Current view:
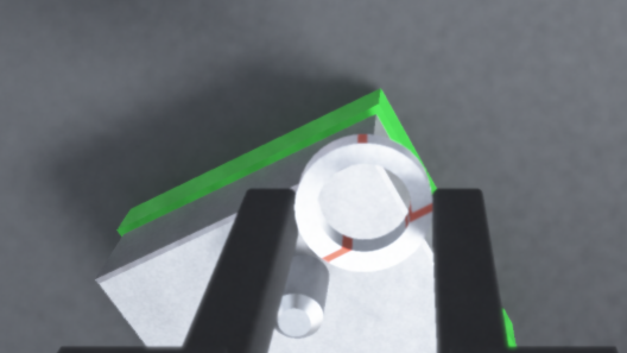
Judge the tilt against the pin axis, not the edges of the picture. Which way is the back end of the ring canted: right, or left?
It's canted right.

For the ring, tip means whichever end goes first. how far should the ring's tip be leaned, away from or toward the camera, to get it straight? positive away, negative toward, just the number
-6°

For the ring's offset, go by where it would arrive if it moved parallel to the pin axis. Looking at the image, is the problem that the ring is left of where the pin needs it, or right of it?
It's right of it.

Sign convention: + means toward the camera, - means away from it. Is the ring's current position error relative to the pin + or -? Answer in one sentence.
The error is +.

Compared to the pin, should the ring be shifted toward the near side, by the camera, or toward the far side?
Toward the far side, 31 mm.

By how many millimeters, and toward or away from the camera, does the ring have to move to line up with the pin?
31 mm away from the camera.
